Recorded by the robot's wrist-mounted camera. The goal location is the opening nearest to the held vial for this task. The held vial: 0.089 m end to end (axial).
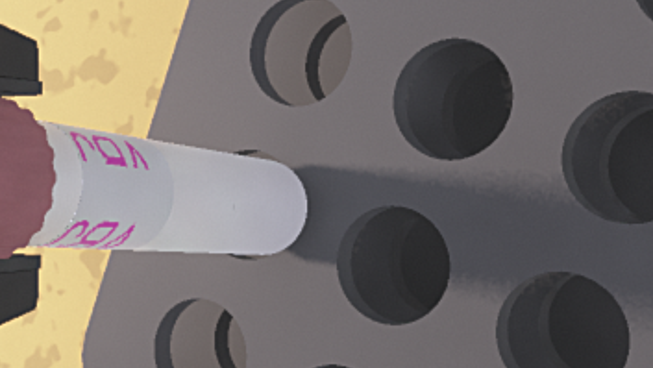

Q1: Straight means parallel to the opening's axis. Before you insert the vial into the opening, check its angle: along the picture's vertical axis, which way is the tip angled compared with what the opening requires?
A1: Down

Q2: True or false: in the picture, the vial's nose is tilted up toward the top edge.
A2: False

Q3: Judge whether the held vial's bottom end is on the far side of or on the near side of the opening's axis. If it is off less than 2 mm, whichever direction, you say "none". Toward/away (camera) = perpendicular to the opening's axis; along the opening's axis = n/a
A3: Near side

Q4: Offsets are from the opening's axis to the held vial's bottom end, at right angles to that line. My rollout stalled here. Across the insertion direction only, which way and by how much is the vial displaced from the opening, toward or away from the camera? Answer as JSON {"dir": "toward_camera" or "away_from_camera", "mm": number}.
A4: {"dir": "toward_camera", "mm": 4.9}

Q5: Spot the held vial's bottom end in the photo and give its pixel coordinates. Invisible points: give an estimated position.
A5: (266, 207)

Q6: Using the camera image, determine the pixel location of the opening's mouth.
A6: (248, 204)

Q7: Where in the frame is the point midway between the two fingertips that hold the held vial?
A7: (17, 175)

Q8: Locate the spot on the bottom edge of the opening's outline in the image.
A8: (246, 259)

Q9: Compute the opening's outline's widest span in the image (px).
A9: 110

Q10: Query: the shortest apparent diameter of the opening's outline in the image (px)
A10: 97

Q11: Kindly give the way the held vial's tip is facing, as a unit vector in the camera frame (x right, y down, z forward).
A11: [0.58, 0.06, 0.81]

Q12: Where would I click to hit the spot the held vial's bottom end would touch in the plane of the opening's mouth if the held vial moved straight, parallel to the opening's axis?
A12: (272, 207)

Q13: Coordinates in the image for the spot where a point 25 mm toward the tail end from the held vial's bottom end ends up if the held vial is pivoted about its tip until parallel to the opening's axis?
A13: (189, 205)

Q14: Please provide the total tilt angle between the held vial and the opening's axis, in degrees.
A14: 2
